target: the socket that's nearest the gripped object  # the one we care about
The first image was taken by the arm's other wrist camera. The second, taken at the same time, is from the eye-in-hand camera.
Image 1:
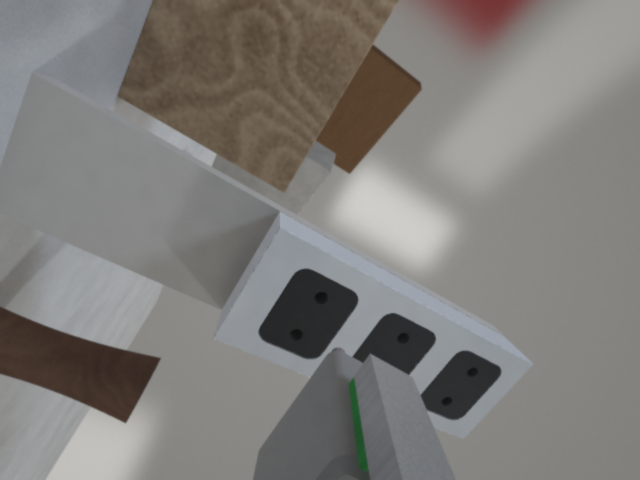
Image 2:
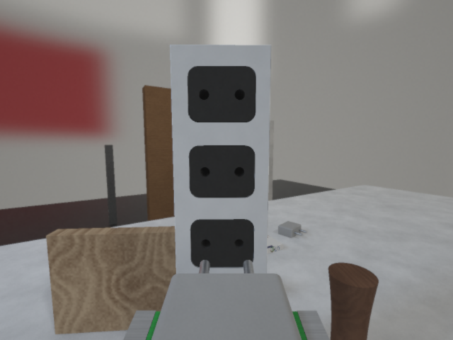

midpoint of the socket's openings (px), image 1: [308, 316]
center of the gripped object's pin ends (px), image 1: [321, 374]
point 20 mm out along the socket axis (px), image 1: [313, 350]
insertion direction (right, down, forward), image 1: [-0.12, -0.34, 0.93]
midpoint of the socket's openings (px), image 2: [222, 243]
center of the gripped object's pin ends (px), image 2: [226, 263]
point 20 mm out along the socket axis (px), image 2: [222, 262]
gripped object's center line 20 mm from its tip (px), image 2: [226, 300]
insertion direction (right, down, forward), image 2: [-0.01, -0.11, 0.99]
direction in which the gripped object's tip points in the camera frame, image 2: [0.00, -0.25, 0.97]
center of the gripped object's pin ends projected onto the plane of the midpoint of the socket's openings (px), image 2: [225, 237]
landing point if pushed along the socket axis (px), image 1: [313, 324]

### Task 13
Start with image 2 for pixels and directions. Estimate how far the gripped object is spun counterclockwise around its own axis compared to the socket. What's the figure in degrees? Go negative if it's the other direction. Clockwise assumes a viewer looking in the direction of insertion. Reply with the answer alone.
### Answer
0

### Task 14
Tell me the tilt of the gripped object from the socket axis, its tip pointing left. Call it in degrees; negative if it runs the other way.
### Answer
-1

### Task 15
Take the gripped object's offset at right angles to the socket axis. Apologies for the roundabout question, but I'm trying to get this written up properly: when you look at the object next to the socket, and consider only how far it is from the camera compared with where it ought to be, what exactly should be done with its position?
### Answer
Move it farther from the camera

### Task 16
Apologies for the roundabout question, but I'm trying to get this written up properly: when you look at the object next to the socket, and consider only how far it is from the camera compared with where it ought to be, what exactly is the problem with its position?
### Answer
It's too close to the camera

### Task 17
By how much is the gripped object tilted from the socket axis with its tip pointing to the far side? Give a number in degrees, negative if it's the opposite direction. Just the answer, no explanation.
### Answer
-8

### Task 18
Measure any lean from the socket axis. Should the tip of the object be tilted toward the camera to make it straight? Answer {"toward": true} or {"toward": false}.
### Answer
{"toward": false}
